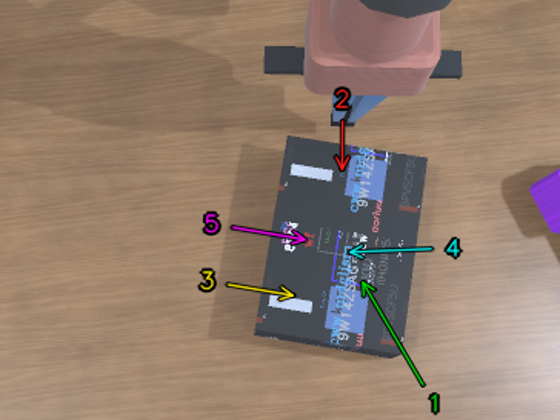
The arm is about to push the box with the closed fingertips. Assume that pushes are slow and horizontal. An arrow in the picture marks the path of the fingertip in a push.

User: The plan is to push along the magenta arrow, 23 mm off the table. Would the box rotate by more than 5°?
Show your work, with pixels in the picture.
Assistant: The push goes from (232, 227) to (304, 239).
In the picture, it goes mostly right.
The center of mass is at (339, 247).
The push's line passes through the center of mass.
Pushing right, through the center of mass, slides it with almost no turn.
Answer: No
